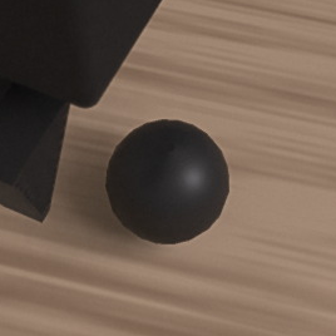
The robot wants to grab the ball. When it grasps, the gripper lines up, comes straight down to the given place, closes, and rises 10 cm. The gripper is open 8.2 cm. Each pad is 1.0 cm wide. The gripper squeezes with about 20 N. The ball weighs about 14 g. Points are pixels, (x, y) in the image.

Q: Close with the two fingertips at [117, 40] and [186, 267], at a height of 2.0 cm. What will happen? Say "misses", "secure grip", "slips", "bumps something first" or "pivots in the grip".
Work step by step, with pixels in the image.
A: Way in: clear.
The fingers overlap it by 1.6 cm from their tips.
Width at the pads: 3.4 cm
Once gripped, the pads press on it about 10° from head-on.
Weight: about 14 g
Center of mass: [167, 182], 0.2 cm horizontally from the middle of where it's gripped
The pads can hold that.
Answer: secure grip
